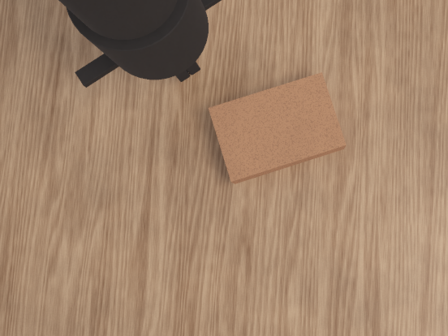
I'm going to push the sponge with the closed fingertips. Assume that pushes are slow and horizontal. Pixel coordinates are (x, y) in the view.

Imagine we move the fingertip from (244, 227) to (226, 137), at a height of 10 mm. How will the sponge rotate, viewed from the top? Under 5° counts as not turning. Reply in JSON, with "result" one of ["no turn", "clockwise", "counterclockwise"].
{"result": "clockwise"}
